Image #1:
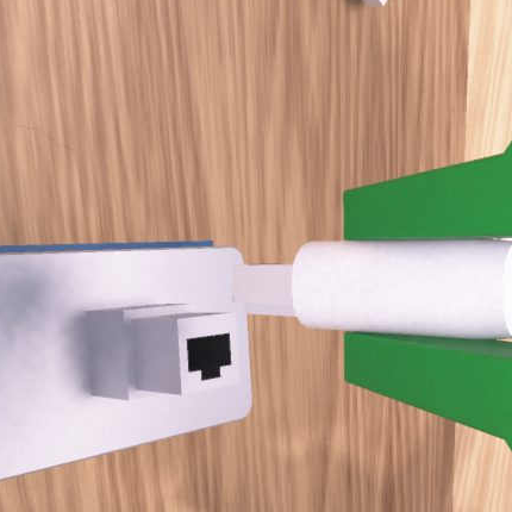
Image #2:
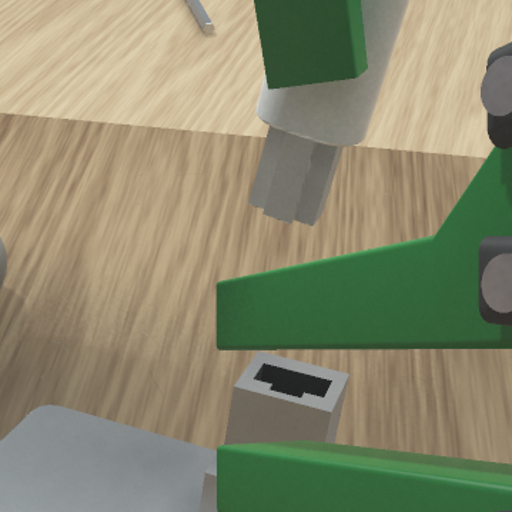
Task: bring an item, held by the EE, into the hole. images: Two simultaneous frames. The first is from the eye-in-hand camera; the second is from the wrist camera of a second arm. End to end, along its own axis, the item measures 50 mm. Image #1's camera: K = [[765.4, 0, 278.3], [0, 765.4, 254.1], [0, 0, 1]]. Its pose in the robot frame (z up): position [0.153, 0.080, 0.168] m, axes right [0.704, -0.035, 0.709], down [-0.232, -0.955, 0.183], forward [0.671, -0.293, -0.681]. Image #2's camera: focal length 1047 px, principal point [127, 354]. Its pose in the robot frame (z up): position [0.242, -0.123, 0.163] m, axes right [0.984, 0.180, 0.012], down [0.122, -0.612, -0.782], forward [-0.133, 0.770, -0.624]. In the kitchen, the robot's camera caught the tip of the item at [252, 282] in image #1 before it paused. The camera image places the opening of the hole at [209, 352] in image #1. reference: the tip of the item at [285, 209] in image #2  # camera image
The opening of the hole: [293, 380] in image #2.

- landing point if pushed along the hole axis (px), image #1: [171, 286]
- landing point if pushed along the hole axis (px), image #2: [263, 335]
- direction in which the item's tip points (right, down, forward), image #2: [-0.19, 0.84, 0.51]
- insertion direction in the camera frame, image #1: [-0.72, 0.06, 0.70]
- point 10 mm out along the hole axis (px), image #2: [303, 325]

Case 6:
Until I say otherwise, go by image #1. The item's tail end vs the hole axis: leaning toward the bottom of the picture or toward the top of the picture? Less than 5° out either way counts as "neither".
neither
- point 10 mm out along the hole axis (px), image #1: [241, 353]

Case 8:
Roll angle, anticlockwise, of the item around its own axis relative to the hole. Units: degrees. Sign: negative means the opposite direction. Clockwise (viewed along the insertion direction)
-1

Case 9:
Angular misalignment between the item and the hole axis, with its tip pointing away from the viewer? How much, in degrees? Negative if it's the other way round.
-7

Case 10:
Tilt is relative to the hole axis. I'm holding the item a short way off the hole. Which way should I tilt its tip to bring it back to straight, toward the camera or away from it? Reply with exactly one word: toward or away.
away

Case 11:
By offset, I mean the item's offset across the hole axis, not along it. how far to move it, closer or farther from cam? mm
farther, 10.3 mm
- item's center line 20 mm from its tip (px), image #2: [318, 96]

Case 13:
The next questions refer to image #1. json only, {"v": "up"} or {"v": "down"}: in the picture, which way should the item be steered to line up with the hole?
{"v": "down"}

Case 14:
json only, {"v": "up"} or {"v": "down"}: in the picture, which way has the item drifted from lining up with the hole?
{"v": "up"}
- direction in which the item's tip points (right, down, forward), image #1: [-0.79, 0.00, 0.61]

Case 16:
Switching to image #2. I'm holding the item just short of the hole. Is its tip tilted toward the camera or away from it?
Away from the camera.

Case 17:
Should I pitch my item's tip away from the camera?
No.
